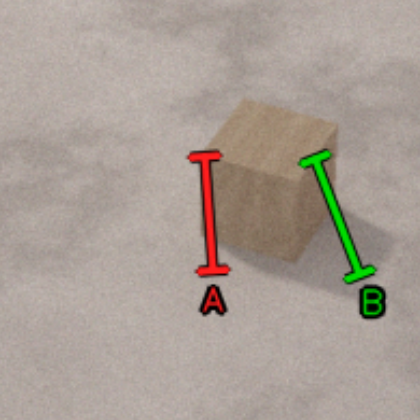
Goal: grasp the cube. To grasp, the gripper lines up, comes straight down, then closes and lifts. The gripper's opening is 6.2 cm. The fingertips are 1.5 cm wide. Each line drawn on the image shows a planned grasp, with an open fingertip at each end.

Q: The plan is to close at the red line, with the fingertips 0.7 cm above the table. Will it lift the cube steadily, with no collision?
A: No.
